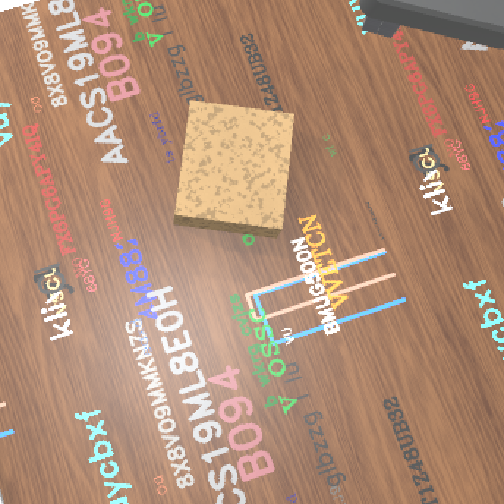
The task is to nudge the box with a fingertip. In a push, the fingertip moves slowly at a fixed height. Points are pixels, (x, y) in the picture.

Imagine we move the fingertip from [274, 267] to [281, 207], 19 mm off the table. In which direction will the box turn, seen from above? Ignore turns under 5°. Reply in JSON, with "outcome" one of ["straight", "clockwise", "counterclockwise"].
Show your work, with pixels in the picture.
In the picture, it goes mostly up.
The center of mass is at [233, 169].
The push's line passes right of the center of mass.
Pushing up, right of the center of mass, turns it counterclockwise.
Answer: {"outcome": "counterclockwise"}
